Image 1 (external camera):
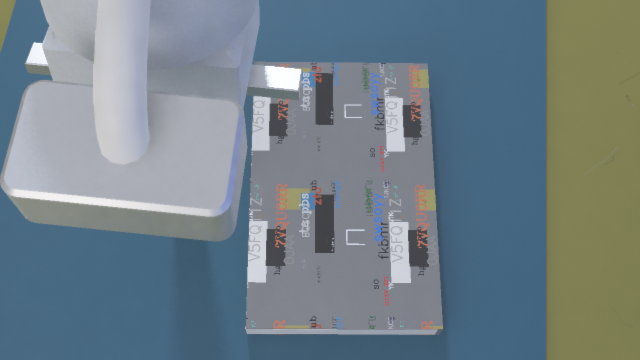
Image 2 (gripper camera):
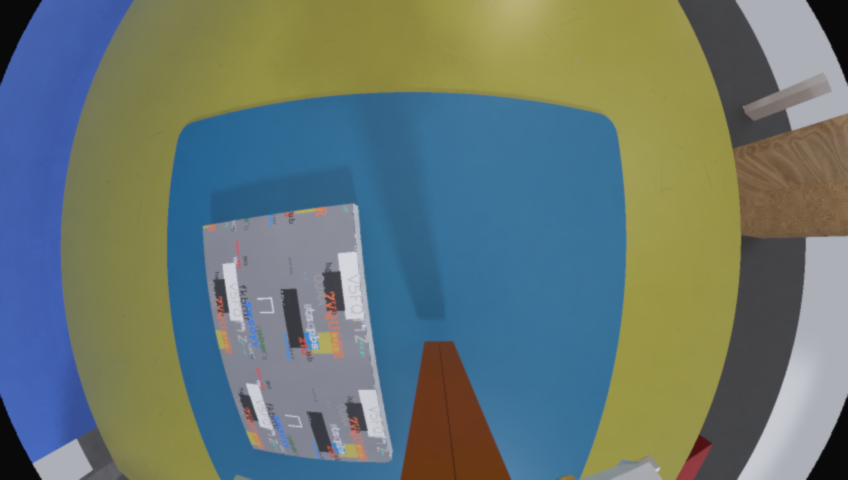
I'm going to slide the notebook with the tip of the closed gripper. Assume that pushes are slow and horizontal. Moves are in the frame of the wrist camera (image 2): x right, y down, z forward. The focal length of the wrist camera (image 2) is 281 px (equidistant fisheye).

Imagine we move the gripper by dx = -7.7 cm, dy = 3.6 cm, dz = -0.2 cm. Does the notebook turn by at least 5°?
Yes

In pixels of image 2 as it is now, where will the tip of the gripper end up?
[285, 400]

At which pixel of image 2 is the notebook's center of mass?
[289, 350]
